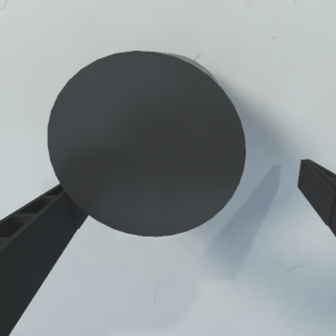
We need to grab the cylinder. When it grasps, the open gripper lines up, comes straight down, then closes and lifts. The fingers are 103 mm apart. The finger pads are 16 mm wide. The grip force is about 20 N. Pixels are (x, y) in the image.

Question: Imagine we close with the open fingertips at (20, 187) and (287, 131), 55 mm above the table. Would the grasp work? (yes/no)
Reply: yes
